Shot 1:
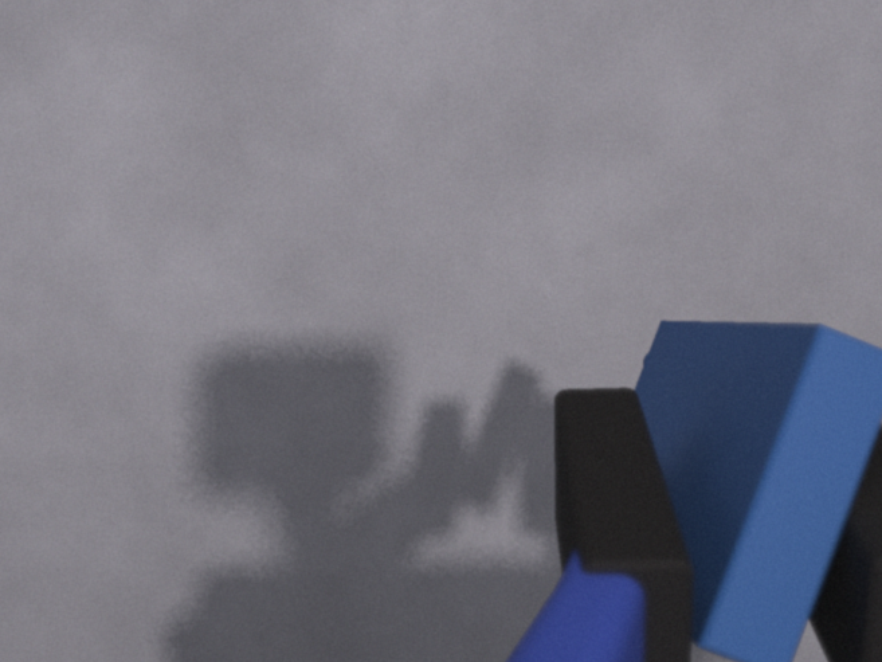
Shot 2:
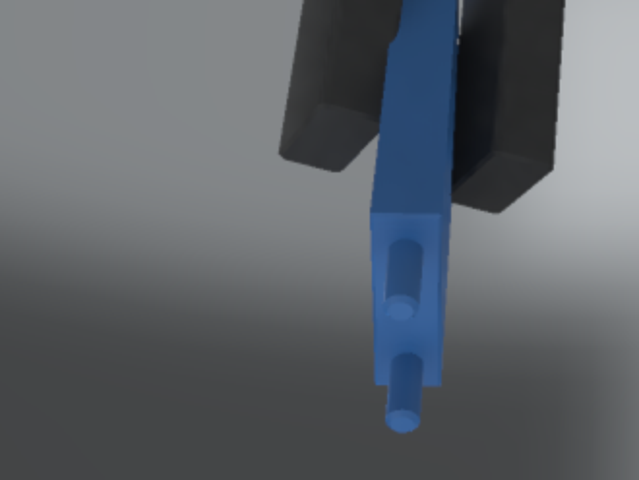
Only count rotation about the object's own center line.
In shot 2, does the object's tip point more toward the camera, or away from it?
Toward
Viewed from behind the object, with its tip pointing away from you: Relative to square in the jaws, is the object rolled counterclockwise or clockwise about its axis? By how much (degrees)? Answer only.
Clockwise, 23°
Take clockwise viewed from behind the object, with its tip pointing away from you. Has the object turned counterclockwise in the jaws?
No
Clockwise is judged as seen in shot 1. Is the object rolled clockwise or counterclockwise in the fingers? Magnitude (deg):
Clockwise, 23°
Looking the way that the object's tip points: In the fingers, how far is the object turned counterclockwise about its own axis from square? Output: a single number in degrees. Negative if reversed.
-23
